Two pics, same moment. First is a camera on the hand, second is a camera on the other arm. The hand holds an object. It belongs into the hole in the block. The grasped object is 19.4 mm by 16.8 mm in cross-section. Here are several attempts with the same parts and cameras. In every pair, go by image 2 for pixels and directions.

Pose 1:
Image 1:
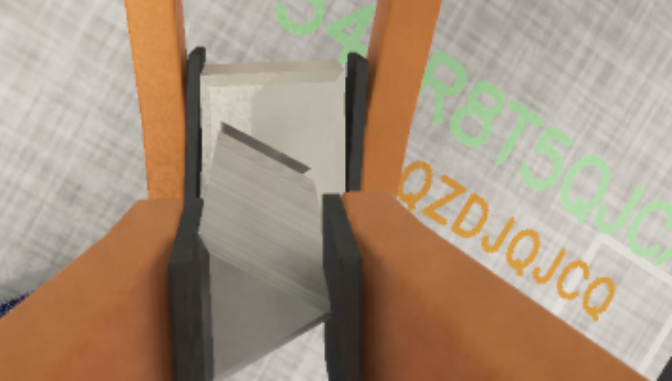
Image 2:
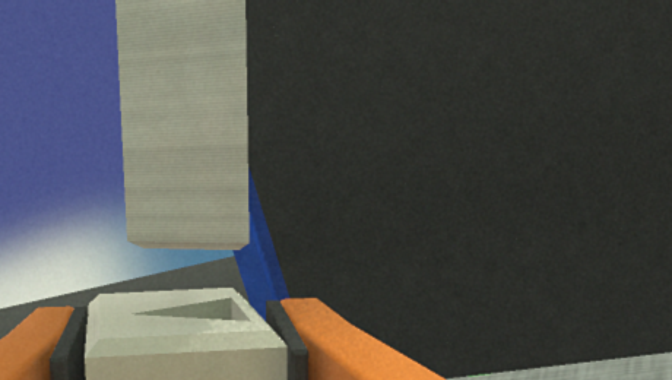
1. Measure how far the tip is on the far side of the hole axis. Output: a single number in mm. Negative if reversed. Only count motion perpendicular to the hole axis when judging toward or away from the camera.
0.0
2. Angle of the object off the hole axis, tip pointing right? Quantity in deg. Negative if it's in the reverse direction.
0

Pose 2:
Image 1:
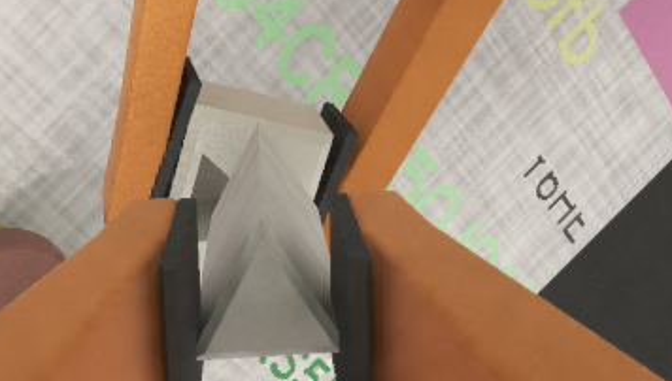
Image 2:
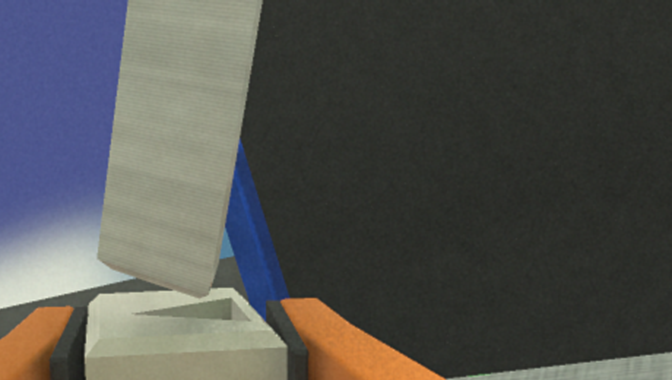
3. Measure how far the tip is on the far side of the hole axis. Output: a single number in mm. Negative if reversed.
-9.6
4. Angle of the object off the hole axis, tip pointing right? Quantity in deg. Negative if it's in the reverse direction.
-10

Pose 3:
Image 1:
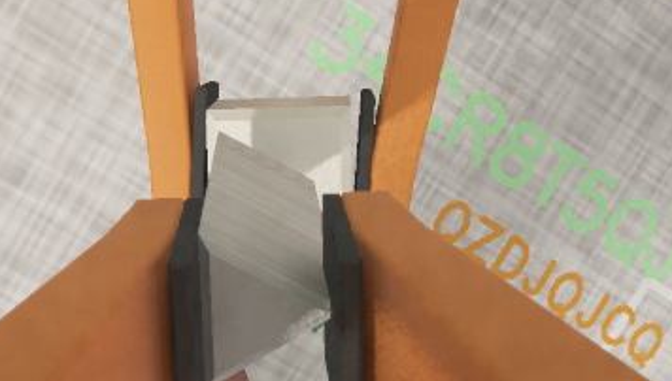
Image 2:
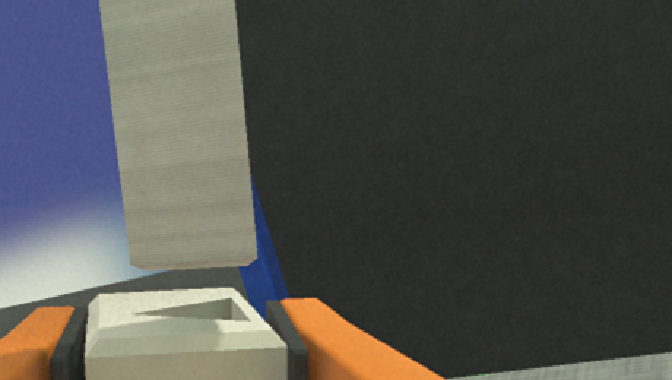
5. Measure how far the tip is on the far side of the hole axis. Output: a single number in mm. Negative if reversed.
-5.9
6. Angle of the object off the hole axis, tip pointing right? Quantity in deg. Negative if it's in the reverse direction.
4

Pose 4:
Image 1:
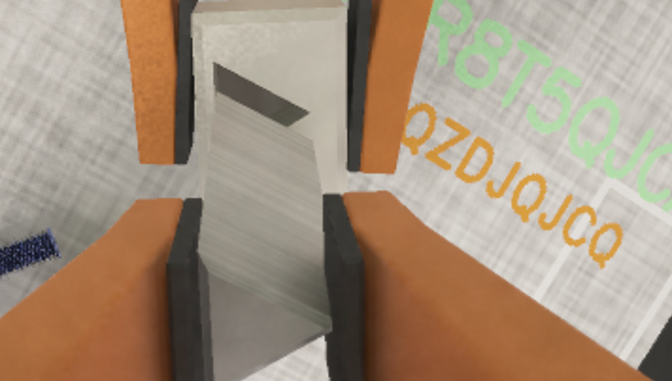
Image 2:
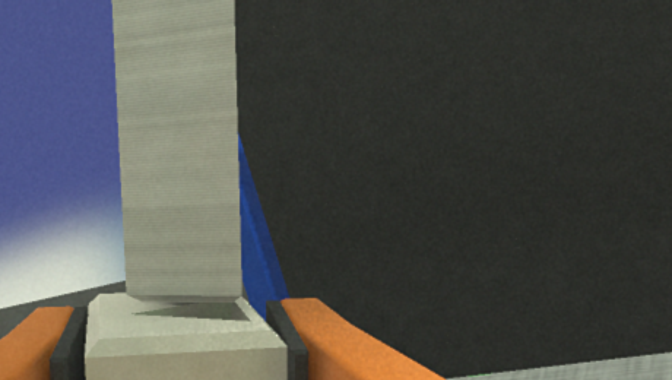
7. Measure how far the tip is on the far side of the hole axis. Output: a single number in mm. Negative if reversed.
4.5
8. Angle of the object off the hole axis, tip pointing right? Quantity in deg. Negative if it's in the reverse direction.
0

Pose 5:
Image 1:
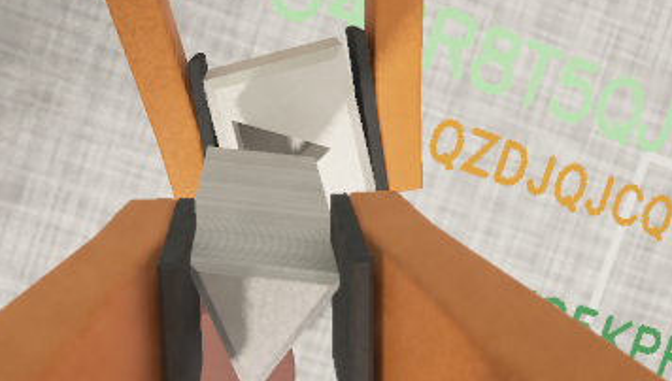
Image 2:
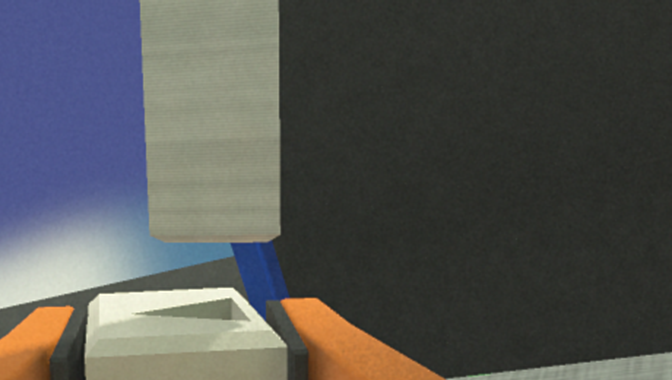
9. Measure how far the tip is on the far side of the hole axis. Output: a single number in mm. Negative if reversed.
0.9
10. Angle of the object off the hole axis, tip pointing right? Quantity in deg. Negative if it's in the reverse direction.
0
